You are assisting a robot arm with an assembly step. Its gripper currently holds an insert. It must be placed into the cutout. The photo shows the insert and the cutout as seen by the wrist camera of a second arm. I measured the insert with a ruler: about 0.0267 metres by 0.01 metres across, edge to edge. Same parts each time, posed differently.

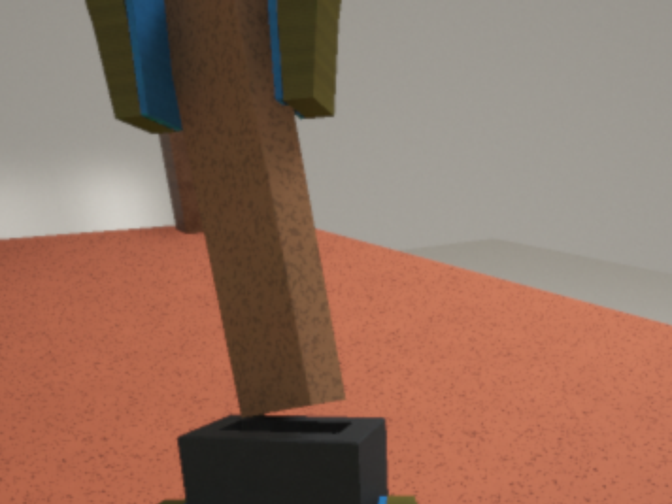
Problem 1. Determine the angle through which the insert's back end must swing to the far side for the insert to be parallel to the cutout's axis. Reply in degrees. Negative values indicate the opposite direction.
-11

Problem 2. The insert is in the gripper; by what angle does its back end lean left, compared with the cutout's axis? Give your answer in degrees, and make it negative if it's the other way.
6

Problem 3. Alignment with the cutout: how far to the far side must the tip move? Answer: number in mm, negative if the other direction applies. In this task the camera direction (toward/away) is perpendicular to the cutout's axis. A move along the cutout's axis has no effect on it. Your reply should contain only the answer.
-2.9
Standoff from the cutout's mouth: 3.2 mm

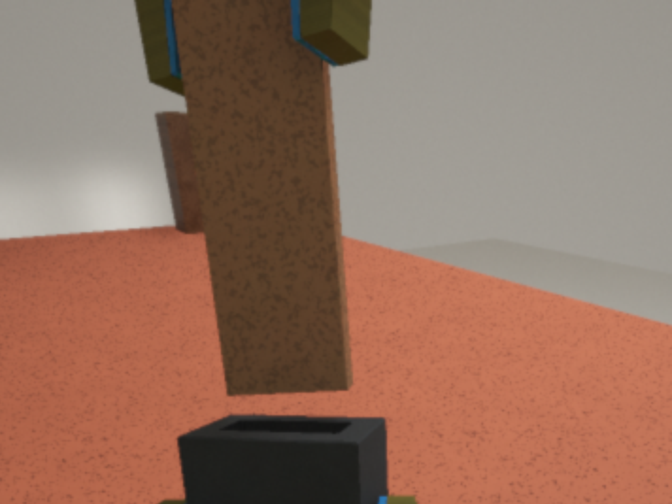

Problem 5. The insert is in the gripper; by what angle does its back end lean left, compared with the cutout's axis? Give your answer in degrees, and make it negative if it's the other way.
2

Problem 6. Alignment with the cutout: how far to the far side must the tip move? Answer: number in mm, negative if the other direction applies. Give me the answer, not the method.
-5.0
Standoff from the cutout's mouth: 7.2 mm

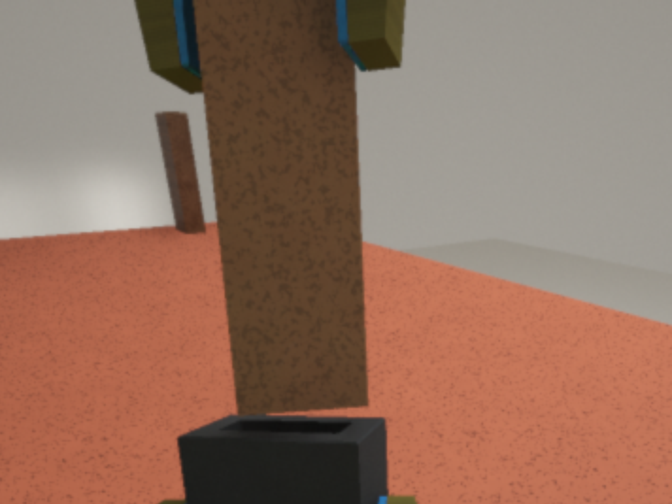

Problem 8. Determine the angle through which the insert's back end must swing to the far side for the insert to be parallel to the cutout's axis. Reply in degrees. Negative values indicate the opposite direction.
0

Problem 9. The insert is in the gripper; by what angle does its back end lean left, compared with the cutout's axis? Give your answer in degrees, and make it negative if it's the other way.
0

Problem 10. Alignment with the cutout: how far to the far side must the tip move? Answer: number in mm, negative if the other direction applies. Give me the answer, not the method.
3.4
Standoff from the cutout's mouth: 4.7 mm

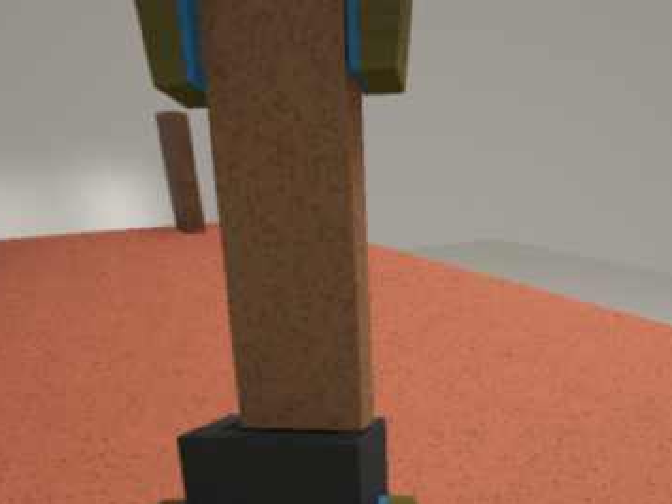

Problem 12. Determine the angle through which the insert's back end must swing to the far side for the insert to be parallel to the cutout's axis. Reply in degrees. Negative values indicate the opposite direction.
0

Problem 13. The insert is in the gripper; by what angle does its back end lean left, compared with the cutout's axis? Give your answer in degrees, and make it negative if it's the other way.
0

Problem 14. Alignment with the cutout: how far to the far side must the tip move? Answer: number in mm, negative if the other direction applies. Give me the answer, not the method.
4.2
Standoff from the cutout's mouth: 1.2 mm
